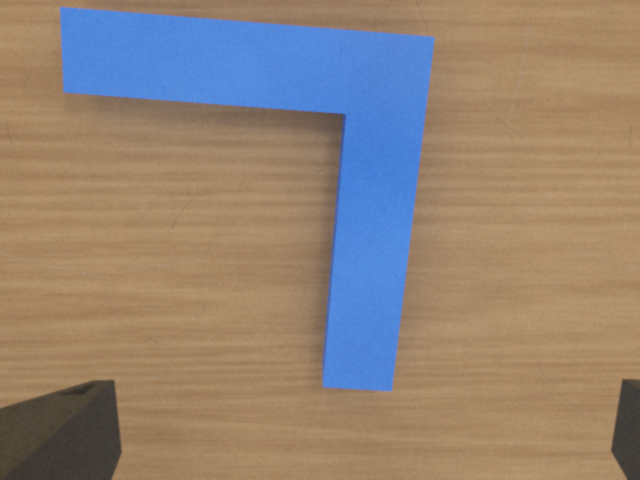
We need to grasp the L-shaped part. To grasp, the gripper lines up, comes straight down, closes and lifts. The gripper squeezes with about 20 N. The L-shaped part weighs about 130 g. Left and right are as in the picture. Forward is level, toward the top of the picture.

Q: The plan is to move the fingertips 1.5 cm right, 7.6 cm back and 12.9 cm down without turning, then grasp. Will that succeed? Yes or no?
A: No

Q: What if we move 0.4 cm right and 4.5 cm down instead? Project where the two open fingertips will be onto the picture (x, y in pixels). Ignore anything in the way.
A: (190, 319) and (547, 319)

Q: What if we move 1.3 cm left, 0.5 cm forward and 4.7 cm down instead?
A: (124, 297) and (481, 297)

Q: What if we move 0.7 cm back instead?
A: (121, 448) and (611, 447)

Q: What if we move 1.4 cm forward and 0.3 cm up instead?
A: (105, 356) and (636, 355)

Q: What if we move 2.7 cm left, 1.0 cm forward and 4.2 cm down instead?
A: (59, 289) and (432, 289)
